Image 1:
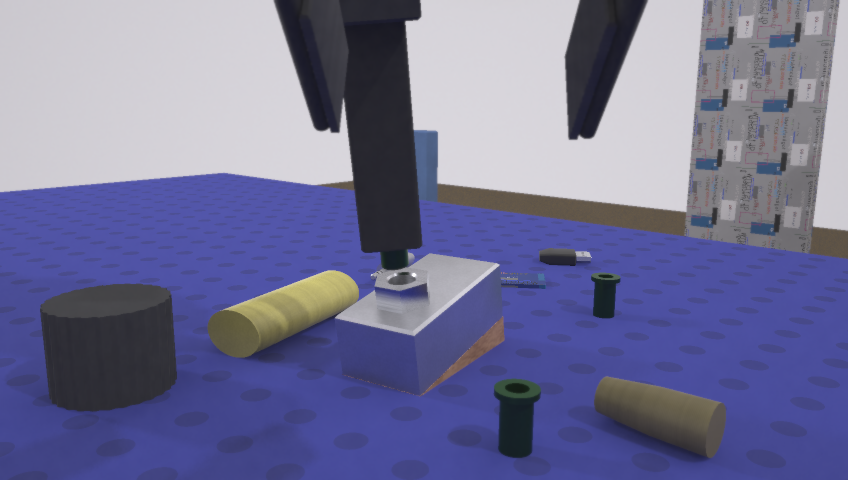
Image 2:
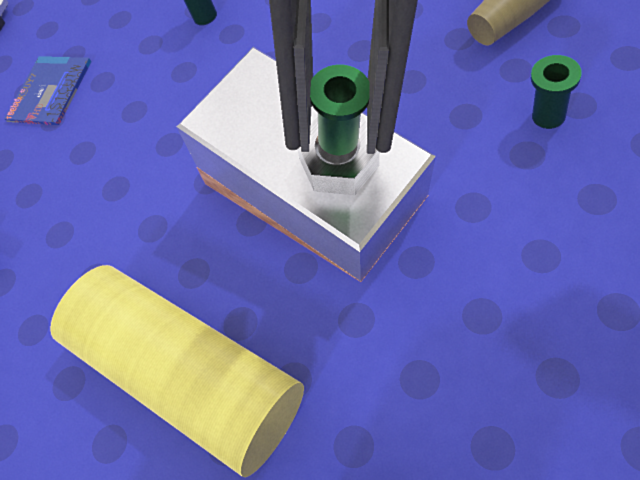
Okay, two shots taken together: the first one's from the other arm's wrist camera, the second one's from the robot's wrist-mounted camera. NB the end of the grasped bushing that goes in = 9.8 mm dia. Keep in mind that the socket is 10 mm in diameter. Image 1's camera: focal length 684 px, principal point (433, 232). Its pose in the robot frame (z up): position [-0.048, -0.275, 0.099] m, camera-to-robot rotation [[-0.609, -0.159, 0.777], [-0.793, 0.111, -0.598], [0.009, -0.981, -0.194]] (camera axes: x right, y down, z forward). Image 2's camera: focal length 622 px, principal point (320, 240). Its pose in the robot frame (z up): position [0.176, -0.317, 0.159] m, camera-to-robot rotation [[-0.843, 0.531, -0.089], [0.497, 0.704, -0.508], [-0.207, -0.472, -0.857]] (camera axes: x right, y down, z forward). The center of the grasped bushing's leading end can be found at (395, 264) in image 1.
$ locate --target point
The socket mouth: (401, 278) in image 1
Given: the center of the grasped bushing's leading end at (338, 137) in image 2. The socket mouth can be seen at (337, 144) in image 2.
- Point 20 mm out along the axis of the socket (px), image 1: (396, 225)
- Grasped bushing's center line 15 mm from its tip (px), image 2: (339, 100)
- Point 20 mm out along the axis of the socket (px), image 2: (333, 96)
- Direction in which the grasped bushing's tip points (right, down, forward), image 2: [0.01, 0.40, 0.92]
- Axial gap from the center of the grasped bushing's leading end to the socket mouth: 6.0 mm
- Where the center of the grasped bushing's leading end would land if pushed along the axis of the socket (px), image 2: (339, 150)
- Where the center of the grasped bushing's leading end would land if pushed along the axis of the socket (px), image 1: (396, 279)

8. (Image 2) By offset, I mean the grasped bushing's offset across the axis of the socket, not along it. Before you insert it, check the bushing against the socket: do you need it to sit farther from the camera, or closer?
Farther

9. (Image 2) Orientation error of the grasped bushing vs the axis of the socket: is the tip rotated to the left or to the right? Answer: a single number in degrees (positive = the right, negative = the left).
-4

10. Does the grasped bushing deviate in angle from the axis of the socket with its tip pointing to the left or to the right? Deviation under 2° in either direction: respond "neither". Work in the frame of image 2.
Left
